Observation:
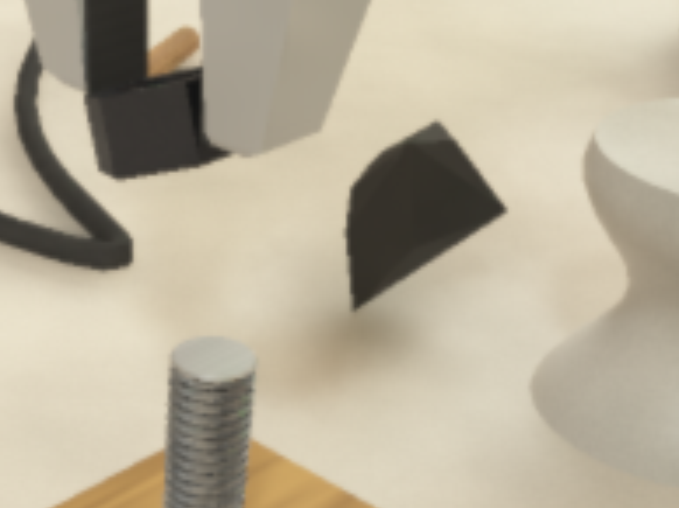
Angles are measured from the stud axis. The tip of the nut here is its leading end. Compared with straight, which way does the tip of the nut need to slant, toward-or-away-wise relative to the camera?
Away from the camera
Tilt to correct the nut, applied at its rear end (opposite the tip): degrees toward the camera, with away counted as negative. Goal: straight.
13°
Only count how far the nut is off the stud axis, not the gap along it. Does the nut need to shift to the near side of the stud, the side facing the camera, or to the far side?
near
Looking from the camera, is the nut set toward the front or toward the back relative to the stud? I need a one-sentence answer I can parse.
It is set toward the back.
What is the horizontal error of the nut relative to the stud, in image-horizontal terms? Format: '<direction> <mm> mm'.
left 5.2 mm
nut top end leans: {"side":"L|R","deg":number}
{"side":"L","deg":14}
